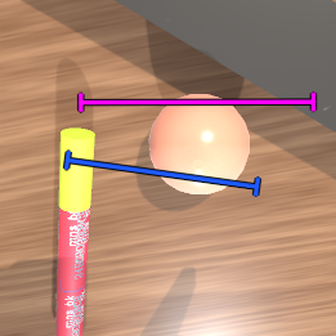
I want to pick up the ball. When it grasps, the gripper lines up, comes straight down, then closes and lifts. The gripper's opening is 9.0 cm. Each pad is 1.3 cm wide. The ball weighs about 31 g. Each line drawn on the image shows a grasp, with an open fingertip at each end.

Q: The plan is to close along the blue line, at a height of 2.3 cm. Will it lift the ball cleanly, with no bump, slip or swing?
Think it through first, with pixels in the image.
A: Open fingertips: (67, 160) and (256, 186)
Way in: clear.
The fingers overlap it by 2.0 cm from their tips.
They meet a corner or a slope.
That's too steep for friction to hold.
Answer: No.
